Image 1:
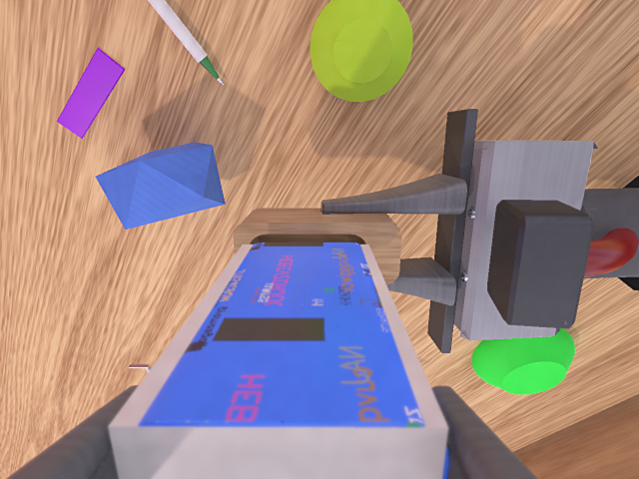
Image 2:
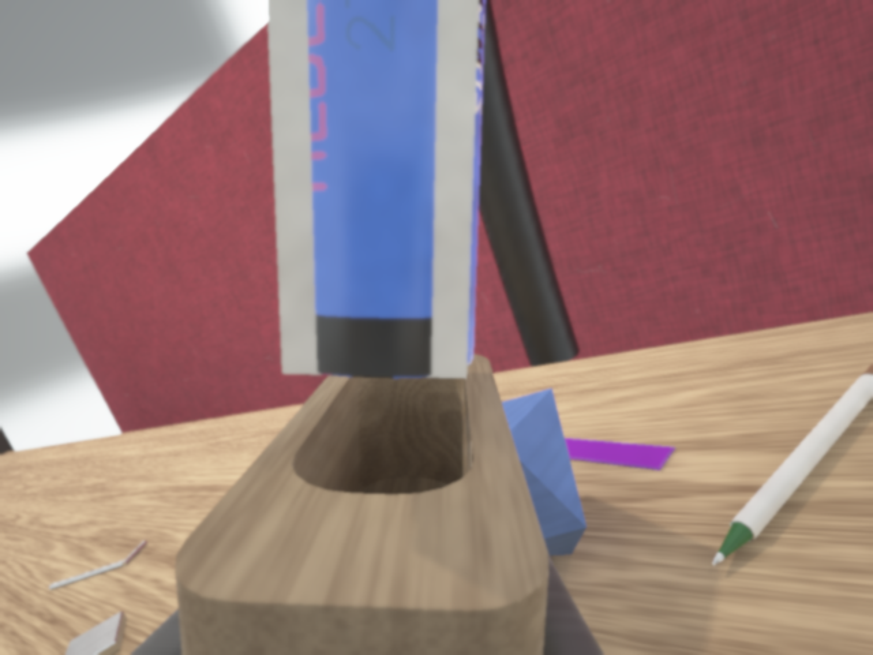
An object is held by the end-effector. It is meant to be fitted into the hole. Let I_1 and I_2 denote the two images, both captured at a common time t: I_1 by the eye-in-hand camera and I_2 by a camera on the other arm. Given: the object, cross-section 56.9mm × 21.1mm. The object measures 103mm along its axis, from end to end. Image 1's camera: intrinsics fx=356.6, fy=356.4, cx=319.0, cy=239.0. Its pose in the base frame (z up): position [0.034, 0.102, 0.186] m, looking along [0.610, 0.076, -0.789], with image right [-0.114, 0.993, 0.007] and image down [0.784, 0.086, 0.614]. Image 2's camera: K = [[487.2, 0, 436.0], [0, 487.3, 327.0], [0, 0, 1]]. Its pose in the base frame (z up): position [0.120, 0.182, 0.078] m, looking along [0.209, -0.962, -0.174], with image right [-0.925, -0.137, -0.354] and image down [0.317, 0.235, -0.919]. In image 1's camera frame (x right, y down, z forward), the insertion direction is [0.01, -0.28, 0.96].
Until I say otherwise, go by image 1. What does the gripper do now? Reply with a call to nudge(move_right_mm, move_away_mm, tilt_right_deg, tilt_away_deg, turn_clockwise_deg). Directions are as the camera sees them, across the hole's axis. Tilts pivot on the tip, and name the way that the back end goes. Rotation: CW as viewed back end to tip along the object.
nudge(0.0, 0.0, 0, 0, 0)
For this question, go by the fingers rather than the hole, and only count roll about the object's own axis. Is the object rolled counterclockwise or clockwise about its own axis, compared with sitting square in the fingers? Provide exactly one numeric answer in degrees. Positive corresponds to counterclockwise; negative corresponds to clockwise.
0
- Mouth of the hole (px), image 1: [308, 256]
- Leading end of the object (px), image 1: [306, 264]
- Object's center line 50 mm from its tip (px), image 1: [300, 320]
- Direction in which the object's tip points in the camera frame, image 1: [0.01, -0.28, 0.96]
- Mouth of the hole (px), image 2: [400, 401]
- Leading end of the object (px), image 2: [400, 326]
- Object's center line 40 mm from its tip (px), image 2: [402, 52]
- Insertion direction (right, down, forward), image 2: [-0.02, 0.98, 0.18]
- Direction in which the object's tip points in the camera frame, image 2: [-0.02, 0.98, 0.18]
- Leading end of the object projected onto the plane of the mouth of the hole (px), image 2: [400, 401]
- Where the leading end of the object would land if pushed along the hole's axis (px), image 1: [308, 256]
